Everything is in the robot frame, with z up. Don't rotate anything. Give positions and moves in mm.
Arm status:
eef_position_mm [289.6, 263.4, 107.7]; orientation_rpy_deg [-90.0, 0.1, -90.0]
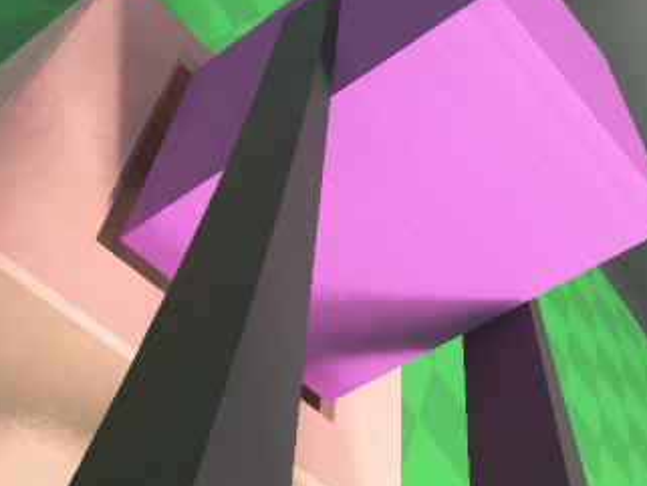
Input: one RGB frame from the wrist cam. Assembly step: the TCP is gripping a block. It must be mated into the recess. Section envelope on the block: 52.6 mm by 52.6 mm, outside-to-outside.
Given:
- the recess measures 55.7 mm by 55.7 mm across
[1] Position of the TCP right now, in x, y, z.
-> [289.6, 263.4, 107.7]
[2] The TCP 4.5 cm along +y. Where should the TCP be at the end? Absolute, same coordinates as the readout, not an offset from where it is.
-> [289.6, 308.4, 107.7]
